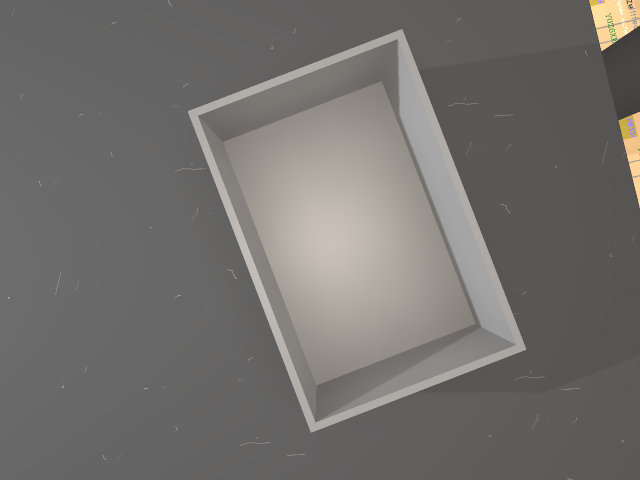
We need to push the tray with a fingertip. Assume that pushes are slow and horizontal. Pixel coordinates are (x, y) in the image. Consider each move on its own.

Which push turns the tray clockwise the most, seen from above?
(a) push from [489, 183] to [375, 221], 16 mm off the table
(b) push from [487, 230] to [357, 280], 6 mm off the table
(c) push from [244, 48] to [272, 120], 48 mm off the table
(b)

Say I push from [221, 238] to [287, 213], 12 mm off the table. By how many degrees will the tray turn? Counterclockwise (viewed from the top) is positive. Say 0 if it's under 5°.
-11

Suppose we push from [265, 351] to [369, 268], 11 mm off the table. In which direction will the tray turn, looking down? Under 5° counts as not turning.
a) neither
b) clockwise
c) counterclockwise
c

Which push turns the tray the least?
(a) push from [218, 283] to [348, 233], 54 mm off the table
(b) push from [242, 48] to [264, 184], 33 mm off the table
(a)

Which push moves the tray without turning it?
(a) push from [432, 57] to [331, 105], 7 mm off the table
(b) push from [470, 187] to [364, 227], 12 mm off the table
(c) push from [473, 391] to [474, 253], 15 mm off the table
(b)

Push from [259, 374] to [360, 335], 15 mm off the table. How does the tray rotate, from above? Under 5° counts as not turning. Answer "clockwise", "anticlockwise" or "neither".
anticlockwise

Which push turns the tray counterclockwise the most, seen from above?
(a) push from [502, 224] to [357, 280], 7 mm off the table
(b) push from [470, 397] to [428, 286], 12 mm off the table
(b)

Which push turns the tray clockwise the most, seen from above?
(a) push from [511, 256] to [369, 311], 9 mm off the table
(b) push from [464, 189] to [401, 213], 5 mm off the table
(a)
